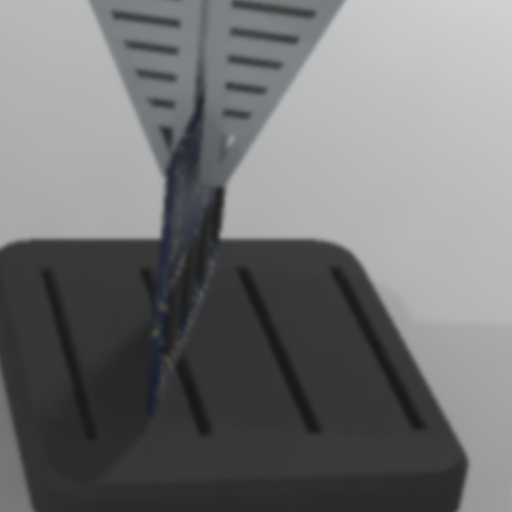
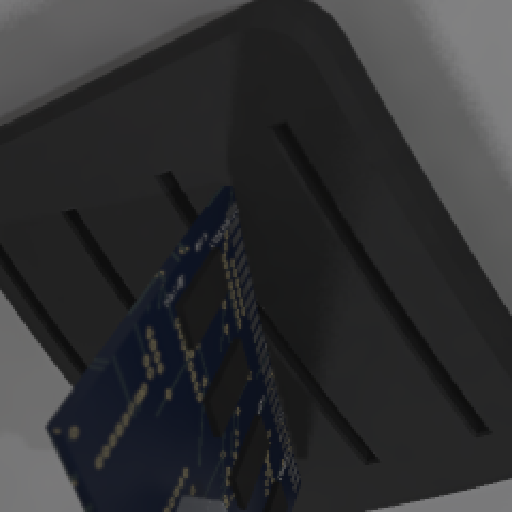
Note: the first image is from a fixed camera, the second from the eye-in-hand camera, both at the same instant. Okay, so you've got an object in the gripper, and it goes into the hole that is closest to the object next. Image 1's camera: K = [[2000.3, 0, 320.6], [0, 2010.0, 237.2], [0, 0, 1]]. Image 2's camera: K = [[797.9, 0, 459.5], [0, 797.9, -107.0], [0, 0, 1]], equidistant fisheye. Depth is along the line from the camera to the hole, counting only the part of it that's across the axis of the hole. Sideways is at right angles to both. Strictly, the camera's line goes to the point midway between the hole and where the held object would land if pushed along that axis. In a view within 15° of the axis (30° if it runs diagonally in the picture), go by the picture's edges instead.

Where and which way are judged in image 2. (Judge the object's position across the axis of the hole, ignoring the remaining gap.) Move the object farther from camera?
No

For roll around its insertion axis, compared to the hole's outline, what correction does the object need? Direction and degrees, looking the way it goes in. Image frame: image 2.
Counterclockwise 23°

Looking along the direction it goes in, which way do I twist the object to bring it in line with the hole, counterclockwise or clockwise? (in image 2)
Twist it 23° counterclockwise.

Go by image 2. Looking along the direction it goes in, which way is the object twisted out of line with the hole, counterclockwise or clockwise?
It's twisted 23° clockwise out of line.
